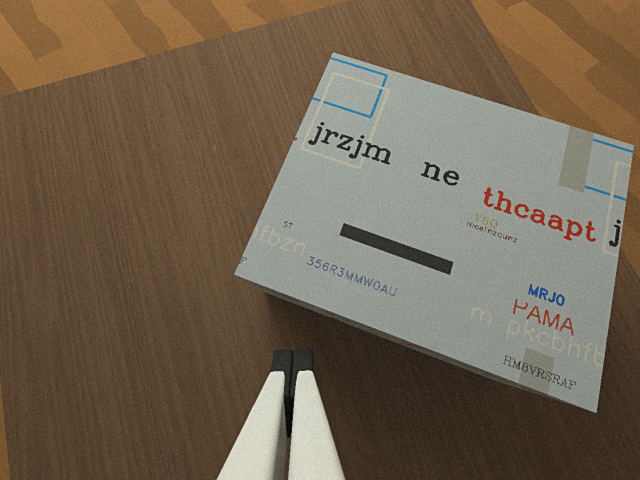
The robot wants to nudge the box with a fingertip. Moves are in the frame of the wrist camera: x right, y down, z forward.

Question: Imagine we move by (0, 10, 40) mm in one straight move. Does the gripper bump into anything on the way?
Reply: No.
